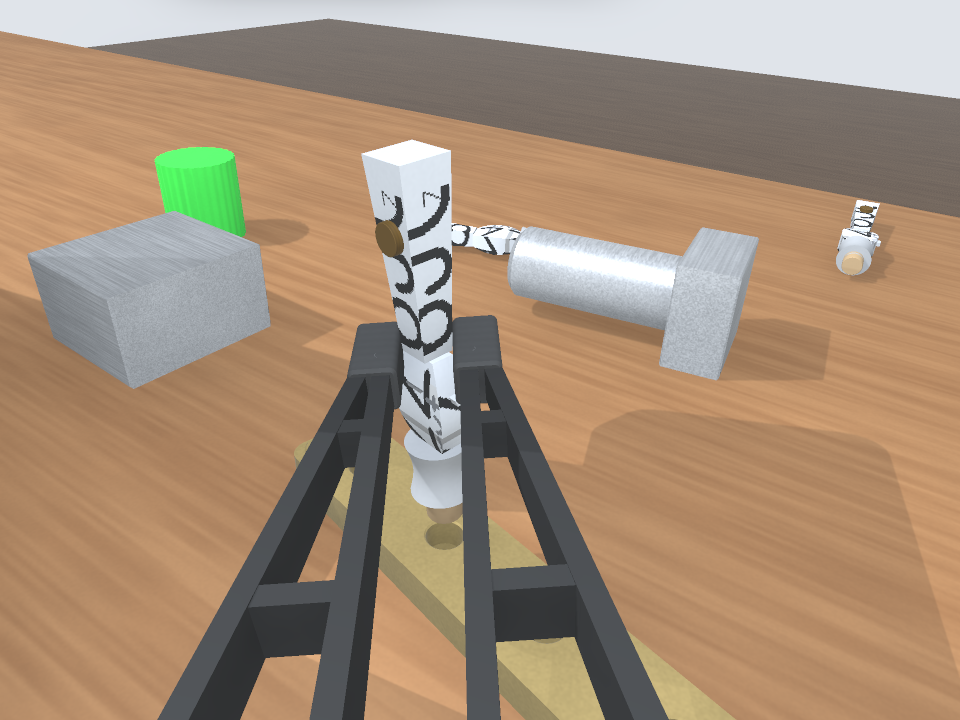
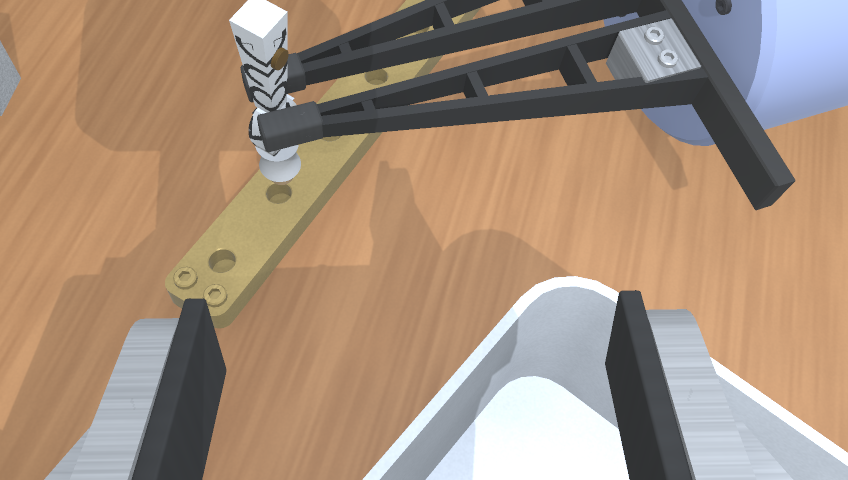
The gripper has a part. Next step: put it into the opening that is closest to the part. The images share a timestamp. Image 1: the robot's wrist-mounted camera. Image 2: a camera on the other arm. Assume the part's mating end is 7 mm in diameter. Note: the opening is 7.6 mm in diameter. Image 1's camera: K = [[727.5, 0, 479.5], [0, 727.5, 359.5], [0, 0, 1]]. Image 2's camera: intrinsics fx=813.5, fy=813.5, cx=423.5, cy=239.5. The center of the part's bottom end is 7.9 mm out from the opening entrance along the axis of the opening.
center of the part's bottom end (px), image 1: [445, 511]
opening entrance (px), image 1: [444, 534]
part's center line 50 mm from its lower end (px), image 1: [418, 269]
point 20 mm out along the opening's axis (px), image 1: [444, 454]
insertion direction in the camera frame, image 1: [-0.03, 0.85, 0.52]
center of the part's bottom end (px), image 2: [281, 175]
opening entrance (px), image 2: [278, 192]
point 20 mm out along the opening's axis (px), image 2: [271, 152]
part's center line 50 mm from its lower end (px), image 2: [266, 67]
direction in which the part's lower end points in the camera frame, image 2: [-0.08, 0.44, 0.89]
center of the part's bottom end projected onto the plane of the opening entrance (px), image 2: [284, 190]
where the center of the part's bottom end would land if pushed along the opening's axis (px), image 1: [445, 541]
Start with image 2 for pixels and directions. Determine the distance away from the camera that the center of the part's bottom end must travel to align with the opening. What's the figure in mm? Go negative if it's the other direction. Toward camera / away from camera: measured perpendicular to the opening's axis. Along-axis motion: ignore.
0
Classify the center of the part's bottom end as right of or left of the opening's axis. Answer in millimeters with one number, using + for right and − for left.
2
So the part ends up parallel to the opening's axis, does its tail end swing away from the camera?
yes
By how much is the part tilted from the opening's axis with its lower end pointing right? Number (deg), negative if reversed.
-1
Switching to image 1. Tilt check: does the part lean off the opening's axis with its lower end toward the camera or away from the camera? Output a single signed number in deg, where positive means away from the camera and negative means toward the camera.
0
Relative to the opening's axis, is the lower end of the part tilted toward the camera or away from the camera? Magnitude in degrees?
0 degrees
